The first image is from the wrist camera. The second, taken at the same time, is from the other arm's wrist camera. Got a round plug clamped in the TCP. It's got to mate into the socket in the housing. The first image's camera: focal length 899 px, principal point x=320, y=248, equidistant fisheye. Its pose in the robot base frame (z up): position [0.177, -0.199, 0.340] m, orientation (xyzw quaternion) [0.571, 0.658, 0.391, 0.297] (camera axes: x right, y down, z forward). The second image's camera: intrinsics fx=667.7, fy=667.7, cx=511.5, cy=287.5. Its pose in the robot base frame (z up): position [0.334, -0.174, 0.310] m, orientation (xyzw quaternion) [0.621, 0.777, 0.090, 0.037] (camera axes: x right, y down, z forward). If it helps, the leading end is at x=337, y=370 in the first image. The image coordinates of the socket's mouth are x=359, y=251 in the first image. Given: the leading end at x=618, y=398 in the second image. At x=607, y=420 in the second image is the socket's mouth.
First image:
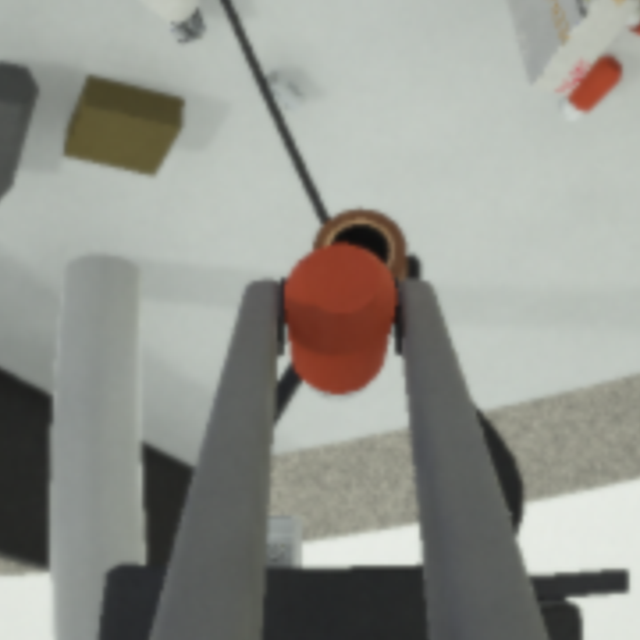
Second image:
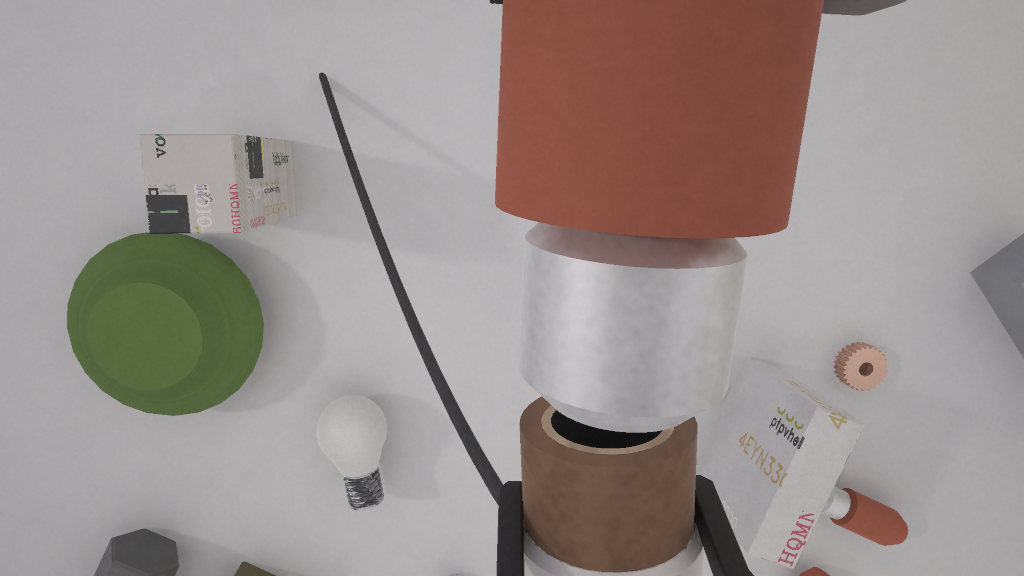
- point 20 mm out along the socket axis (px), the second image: x=606, y=280
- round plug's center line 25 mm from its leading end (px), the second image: x=653, y=37
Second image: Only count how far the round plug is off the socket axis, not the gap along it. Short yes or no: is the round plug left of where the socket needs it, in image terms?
No
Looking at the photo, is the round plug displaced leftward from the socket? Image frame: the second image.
No
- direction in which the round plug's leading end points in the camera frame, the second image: [-0.05, 0.96, 0.27]
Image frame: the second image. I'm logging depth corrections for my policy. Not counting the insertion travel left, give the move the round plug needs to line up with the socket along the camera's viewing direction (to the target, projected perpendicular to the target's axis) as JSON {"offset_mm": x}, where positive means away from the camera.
{"offset_mm": 38.5}
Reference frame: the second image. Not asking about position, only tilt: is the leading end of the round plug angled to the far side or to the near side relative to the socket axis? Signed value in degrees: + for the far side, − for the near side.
-1.1
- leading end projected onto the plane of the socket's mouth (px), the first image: x=344, y=398
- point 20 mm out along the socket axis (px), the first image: x=354, y=213
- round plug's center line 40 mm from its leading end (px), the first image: x=340, y=296
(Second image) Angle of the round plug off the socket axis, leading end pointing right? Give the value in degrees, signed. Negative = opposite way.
-4.9
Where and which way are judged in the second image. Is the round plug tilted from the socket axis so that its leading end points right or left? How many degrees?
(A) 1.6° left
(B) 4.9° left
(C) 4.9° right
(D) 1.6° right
B
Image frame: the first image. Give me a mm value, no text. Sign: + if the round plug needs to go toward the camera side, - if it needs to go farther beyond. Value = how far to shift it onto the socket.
-37.3
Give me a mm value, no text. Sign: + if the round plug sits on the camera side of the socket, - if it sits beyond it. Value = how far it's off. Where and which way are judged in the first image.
37.3
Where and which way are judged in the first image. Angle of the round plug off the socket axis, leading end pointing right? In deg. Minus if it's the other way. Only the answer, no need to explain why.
-5.0
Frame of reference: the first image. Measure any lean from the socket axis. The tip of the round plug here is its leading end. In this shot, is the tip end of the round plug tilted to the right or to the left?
It's tilted to the left.
